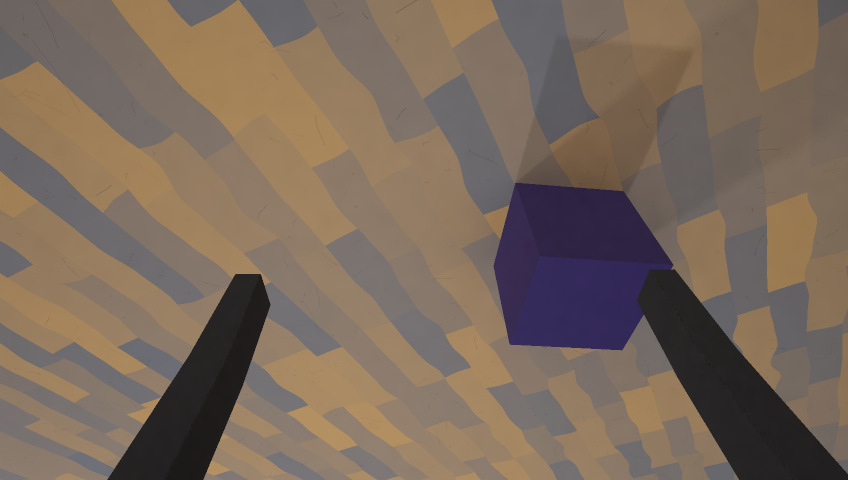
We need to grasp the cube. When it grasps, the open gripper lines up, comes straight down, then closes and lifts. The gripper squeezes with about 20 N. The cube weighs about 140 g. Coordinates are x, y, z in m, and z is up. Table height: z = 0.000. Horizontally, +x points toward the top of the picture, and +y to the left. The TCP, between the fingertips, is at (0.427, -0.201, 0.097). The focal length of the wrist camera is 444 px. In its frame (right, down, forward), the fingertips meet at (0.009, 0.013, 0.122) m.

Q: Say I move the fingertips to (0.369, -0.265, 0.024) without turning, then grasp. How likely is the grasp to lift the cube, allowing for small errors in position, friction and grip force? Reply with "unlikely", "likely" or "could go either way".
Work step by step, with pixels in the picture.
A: Open fingertips: (463, 268) and (675, 265)
Their height above the table: 0.024 m
Way in: clear.
The fingers overlap it by 0.030 m from their tips.
Width at the pads: 0.054 m
Once gripped, the pads press on it about 5° from head-on.
Weight: about 140 g
Center of mass: (568, 265), 0.003 m horizontally from the middle of where it's gripped
The pads can hold that.
Answer: likely

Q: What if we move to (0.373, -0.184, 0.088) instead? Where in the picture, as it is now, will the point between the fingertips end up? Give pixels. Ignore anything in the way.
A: (400, 376)

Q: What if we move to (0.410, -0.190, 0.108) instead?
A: (415, 362)
